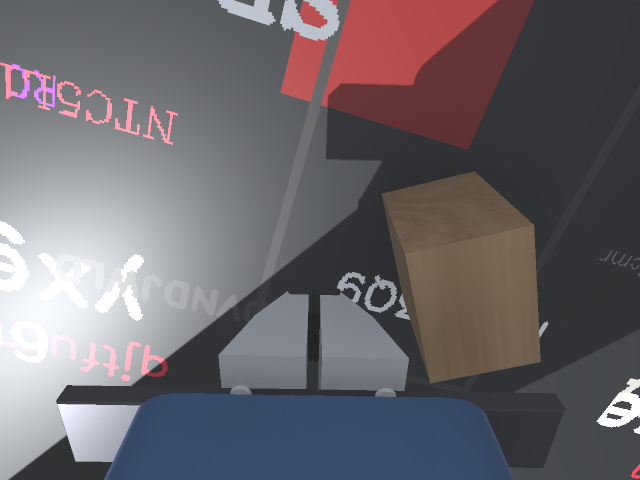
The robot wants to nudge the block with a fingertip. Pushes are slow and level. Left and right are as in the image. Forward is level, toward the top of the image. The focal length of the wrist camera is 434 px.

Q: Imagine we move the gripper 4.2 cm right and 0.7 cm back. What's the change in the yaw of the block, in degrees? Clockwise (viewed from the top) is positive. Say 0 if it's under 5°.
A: -32

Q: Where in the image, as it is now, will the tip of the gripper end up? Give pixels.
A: (430, 326)

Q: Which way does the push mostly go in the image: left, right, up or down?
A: right

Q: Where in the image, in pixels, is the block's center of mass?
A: (453, 270)

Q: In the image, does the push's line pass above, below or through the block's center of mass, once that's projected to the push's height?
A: Below it

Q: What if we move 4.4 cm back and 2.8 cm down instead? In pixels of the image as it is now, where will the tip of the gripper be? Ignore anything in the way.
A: (315, 354)

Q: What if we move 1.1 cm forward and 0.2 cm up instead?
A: (313, 288)

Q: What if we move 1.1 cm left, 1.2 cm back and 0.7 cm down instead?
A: (285, 326)

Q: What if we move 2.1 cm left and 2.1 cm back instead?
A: (257, 357)

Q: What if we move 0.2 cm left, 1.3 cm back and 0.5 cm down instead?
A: (308, 331)
